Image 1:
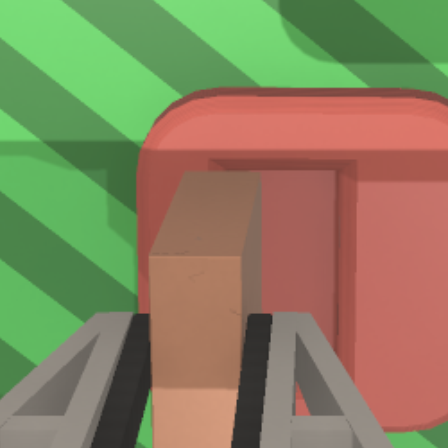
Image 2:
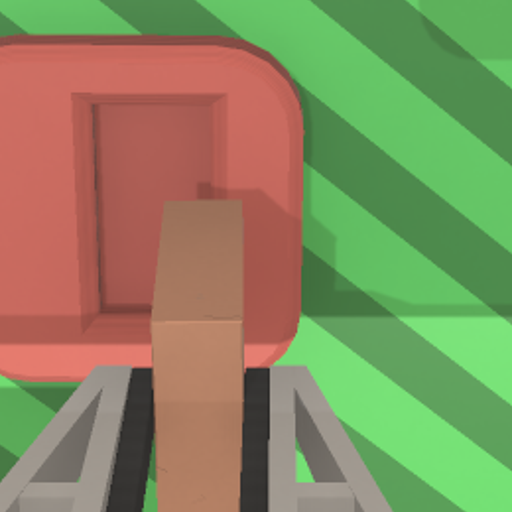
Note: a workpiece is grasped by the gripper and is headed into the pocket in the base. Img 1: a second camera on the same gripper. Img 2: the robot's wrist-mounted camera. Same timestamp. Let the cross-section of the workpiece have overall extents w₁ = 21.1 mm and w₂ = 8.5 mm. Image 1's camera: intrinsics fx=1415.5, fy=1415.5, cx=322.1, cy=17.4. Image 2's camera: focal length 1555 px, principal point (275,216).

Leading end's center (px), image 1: (224,262)
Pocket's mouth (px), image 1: (282,281)
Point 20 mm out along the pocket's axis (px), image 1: (277,354)
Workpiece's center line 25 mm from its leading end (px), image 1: (200,351)
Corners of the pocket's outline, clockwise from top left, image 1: (225,175), (340,175), (337,384), (226,383)
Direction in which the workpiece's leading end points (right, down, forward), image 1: [0.02, -0.17, 0.99]
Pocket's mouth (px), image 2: (152,218)
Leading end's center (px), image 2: (205,287)
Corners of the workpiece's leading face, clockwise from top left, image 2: (164,200), (242,199), (244,370), (169,370)
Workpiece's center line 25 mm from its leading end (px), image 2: (199,402)
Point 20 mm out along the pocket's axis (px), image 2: (137,291)
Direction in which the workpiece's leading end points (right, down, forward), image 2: [-0.02, -0.40, 0.92]
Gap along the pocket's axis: 7.4 mm
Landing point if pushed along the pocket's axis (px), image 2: (207,260)
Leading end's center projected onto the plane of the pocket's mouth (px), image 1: (228,239)

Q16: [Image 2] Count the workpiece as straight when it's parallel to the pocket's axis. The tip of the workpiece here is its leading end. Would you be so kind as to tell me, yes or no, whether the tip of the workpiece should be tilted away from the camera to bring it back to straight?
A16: Yes

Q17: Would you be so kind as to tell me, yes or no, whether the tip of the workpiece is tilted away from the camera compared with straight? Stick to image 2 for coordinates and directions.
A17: No

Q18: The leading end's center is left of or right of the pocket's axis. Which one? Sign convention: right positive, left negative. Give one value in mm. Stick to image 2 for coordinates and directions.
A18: 7.0

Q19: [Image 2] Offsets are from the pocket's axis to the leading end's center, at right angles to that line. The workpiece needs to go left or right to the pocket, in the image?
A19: Left

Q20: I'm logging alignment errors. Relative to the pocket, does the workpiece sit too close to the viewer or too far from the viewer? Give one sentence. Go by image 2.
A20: It sits too far from the viewer.

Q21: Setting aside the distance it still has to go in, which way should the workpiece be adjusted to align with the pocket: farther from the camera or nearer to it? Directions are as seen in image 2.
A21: Nearer
